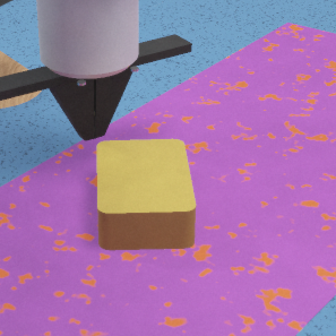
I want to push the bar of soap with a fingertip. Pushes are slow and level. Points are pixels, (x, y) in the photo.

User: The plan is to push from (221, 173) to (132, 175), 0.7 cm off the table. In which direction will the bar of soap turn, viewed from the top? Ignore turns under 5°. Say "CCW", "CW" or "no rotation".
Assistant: CCW
